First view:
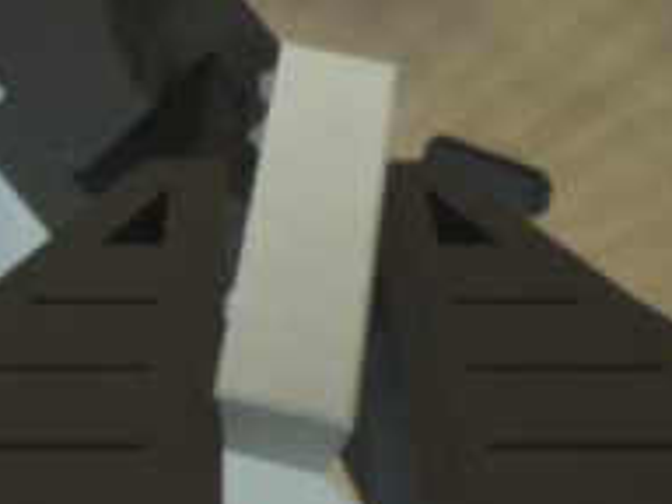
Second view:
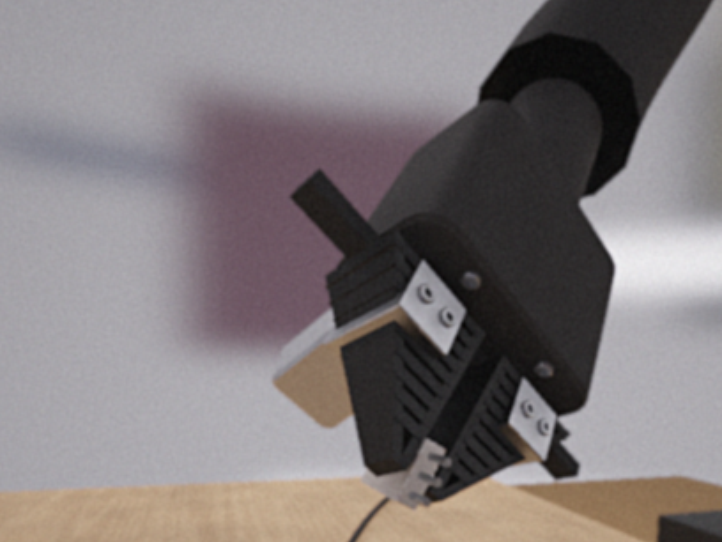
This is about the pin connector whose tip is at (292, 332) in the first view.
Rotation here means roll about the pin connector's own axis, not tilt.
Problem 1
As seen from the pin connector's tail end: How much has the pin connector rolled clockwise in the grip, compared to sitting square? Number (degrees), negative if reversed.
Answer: 12
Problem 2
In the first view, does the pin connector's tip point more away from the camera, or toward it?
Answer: away
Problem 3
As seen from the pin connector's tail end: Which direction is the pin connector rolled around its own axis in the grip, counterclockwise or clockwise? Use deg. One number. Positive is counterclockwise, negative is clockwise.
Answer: -12
